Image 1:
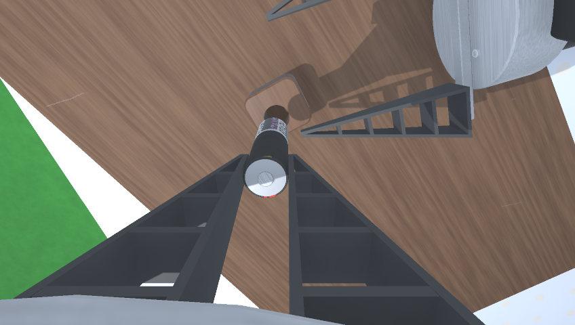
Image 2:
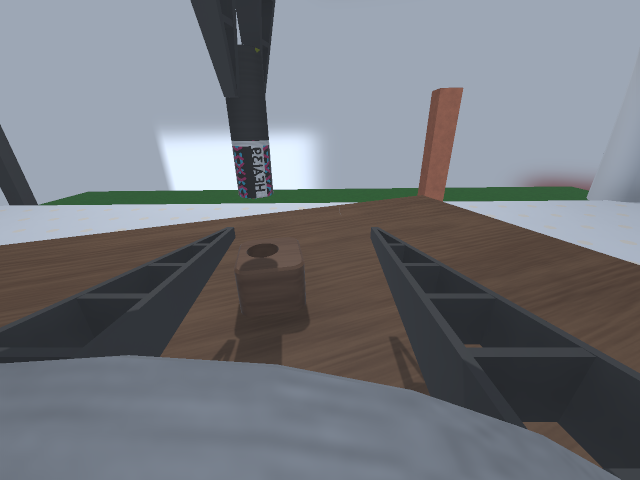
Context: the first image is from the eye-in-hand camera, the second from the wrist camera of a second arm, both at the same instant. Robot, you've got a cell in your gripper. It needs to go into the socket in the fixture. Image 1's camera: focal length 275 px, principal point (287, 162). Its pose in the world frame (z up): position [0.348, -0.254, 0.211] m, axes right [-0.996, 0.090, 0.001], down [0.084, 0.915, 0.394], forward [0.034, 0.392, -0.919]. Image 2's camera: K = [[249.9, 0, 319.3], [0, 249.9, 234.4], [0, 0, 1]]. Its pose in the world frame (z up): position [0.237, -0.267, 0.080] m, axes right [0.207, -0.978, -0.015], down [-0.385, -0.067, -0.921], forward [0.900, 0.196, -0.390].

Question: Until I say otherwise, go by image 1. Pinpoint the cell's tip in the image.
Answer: (273, 131)
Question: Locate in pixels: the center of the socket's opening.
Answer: (276, 117)
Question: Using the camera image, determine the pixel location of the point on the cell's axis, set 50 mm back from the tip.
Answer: (268, 163)
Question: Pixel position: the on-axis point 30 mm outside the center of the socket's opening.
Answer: (275, 129)
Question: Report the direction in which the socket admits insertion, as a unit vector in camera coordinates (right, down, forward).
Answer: [0.00, -0.39, 0.92]
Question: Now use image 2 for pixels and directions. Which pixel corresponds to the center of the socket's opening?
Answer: (262, 250)
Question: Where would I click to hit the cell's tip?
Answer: (256, 194)
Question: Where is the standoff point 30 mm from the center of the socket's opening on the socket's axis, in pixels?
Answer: (257, 200)
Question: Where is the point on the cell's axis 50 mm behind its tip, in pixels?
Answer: (244, 89)
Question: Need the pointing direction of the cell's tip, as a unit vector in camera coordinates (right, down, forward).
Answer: [0.01, 0.92, 0.39]
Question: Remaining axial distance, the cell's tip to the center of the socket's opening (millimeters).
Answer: 33.1 mm
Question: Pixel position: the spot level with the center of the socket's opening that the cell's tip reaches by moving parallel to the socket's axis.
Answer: (262, 249)
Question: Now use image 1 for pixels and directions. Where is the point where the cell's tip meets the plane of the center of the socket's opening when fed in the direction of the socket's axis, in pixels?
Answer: (275, 118)
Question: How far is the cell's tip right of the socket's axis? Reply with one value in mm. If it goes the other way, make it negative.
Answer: -1.0
